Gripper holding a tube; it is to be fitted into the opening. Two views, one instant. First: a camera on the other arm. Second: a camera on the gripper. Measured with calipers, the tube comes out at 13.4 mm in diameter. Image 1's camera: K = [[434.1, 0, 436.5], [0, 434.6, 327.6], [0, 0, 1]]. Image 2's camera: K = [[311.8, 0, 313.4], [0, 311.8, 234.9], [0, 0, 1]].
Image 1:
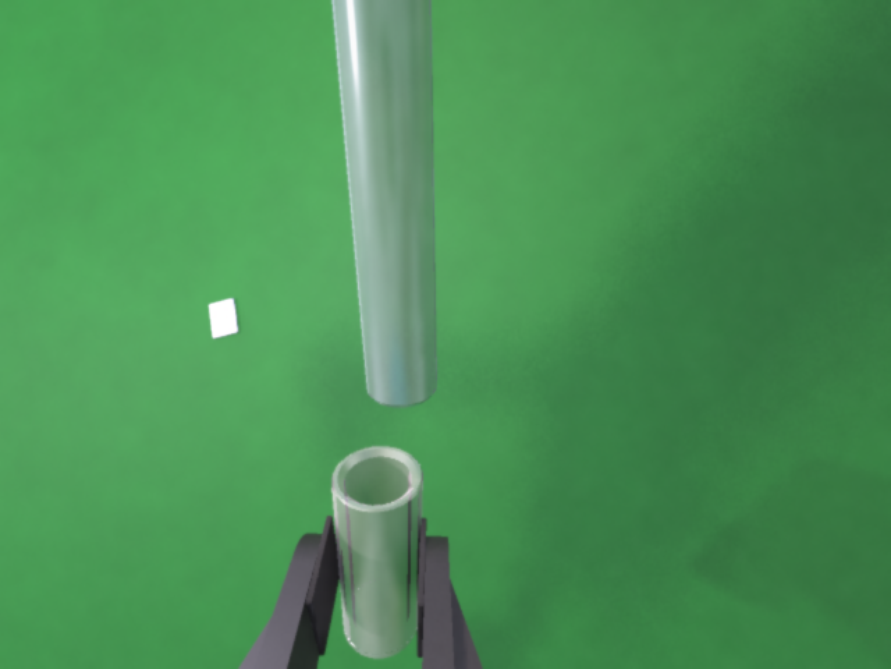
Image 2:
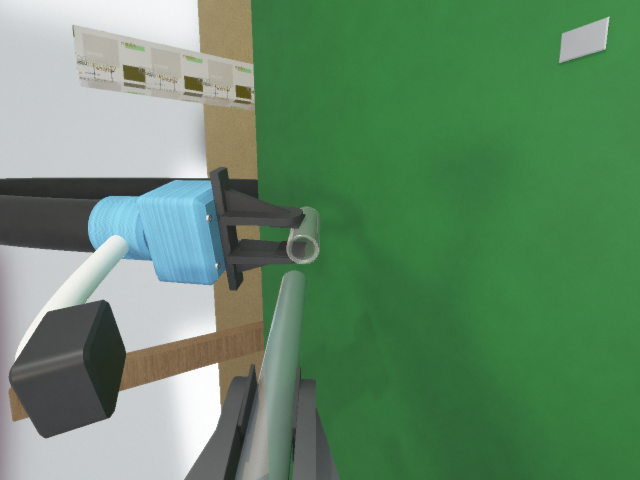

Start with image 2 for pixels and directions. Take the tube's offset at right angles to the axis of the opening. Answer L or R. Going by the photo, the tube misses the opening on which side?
L
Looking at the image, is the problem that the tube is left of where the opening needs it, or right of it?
It's left of it.
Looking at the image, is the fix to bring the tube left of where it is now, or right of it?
The fix is to bring it right.
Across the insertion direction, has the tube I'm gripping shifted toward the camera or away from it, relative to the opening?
It has shifted away from the camera.
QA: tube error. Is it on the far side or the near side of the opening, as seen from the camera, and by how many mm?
Far side, 6.1 mm
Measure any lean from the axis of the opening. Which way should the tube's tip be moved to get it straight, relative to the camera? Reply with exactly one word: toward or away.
toward
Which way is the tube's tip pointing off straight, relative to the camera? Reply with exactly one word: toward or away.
away
